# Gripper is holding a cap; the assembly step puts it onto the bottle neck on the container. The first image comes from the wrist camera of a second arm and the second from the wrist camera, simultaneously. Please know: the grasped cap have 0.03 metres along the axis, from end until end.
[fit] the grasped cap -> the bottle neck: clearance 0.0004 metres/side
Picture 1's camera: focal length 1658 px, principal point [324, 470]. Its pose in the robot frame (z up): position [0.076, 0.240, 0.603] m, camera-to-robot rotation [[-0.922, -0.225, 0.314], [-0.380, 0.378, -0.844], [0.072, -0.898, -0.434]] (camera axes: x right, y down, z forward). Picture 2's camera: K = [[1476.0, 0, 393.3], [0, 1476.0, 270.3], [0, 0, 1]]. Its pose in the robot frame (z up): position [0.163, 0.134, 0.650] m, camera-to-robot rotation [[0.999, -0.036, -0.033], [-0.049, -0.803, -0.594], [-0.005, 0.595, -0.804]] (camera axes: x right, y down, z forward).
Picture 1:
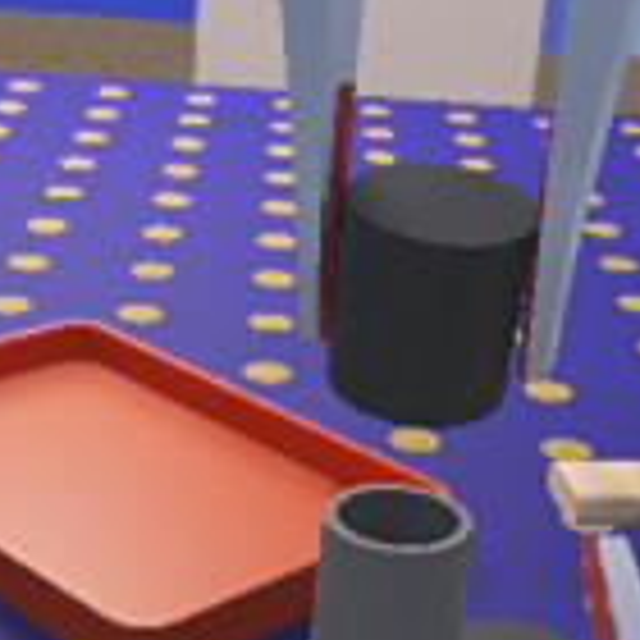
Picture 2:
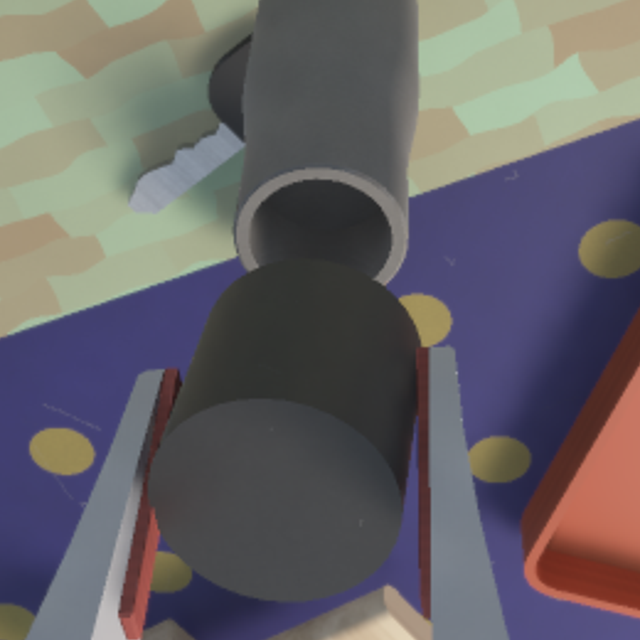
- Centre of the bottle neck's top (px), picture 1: [398, 516]
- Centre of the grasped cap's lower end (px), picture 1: [415, 380]
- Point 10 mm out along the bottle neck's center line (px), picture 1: [404, 460]
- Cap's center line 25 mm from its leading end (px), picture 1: [438, 232]
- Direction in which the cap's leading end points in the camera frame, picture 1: [-0.10, 0.83, 0.55]
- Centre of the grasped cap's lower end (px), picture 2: [313, 354]
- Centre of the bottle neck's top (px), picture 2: [320, 239]
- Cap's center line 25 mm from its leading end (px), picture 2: [281, 476]
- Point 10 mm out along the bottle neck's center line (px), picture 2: [317, 283]
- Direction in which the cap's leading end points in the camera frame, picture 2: [0.09, -0.50, 0.86]
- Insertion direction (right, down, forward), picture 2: [0.01, -0.59, 0.80]
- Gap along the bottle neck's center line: 22.9 mm
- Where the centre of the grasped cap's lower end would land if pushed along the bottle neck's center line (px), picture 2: [321, 248]
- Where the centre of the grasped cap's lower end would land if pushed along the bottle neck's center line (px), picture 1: [401, 513]
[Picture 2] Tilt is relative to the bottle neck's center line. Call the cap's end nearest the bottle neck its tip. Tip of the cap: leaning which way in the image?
Right
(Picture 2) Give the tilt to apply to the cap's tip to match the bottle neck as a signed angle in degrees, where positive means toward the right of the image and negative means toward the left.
-6°
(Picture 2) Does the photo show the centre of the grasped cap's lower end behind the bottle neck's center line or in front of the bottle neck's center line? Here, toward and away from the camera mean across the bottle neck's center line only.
Behind
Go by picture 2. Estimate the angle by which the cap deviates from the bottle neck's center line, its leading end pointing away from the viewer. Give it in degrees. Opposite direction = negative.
6
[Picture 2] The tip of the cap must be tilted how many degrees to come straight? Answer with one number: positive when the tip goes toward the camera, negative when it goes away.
+6°
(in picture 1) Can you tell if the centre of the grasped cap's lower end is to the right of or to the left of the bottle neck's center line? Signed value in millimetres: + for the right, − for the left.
0.5
